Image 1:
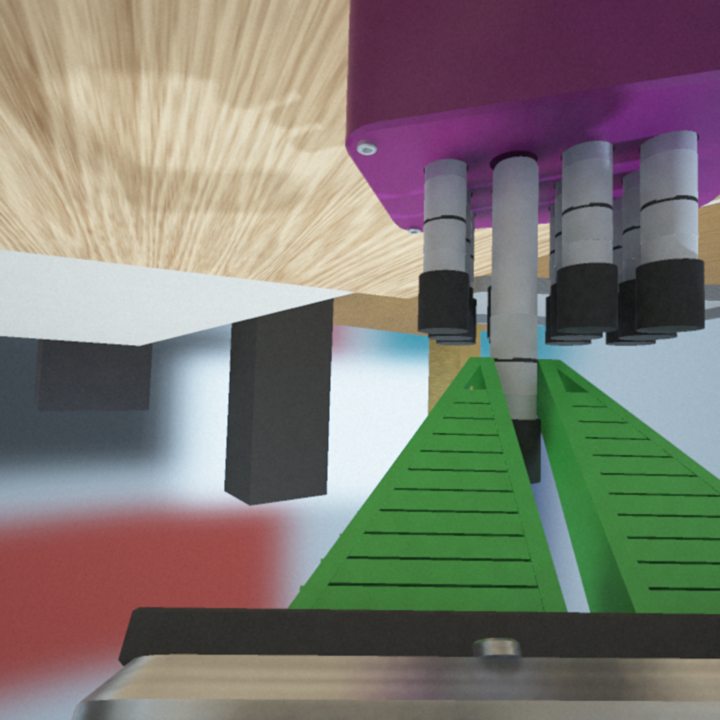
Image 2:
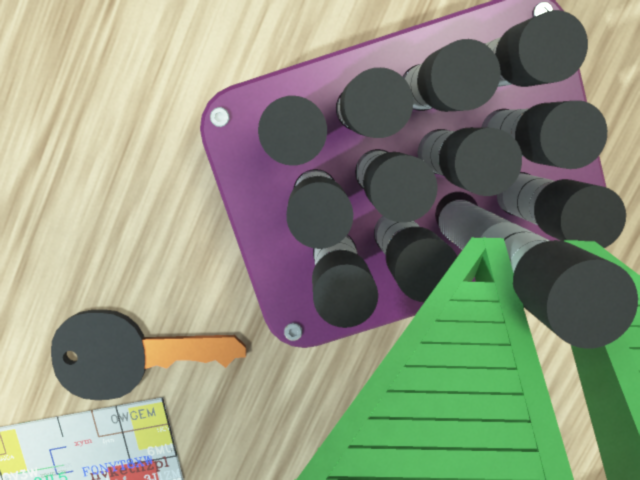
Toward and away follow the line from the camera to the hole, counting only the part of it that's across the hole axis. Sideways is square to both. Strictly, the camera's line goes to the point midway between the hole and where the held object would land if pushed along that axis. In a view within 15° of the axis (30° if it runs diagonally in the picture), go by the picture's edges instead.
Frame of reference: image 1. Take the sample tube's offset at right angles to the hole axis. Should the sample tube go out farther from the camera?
Yes
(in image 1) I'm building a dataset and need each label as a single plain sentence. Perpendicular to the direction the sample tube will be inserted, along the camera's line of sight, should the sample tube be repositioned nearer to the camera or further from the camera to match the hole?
It should be repositioned further from the camera.
